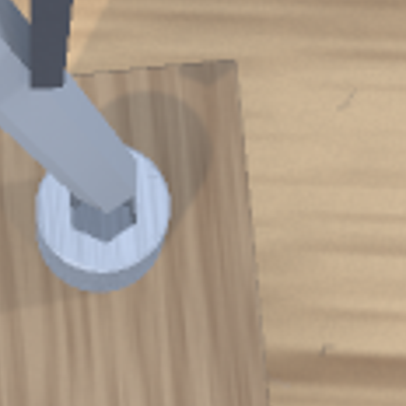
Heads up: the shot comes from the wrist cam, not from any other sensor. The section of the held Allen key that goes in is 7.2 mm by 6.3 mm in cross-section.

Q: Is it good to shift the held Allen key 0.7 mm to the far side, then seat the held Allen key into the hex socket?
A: No. Swing the held Allen key's top 11 deg right and 8 deg to the far side, pivoting on its bottom. Turn it 5 deg counterclockwise, as seen from its top. Then make that move, and guide it straight in.
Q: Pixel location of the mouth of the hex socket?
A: x=103, y=205
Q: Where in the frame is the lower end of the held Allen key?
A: x=106, y=179
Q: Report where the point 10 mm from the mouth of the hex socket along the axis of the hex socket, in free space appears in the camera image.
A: x=106, y=178
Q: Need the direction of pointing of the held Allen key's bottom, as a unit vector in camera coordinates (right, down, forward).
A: [0.28, 0.00, 0.96]
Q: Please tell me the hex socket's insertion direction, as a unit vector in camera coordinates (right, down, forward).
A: [0.07, 0.11, 0.99]
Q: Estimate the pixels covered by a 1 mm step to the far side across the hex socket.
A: 8.8
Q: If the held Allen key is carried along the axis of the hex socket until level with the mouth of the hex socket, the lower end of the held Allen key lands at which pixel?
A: x=103, y=212
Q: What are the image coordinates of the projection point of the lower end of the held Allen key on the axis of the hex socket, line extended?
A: x=106, y=173
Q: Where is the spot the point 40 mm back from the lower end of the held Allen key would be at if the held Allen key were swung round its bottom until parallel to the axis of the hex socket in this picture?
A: x=123, y=28
